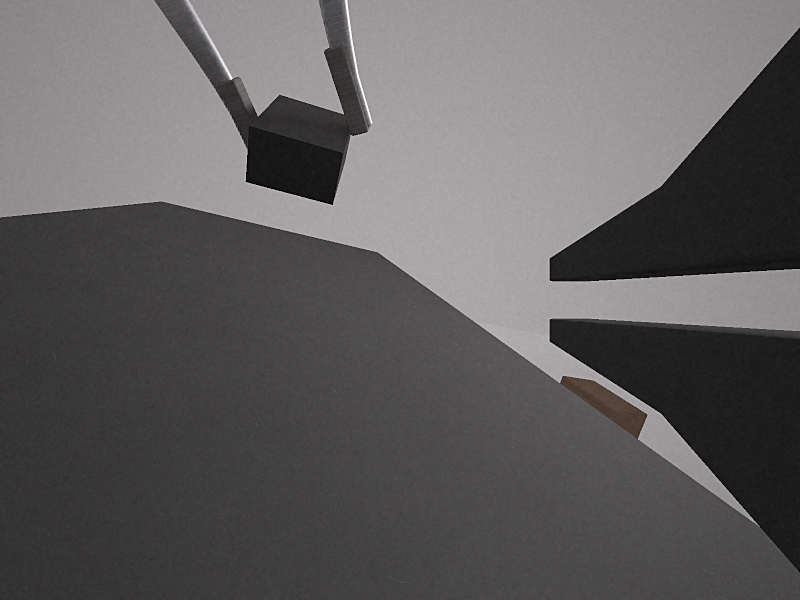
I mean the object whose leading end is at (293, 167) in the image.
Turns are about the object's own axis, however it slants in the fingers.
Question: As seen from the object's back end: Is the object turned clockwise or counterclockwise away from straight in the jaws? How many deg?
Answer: Counterclockwise, 31.8 degrees
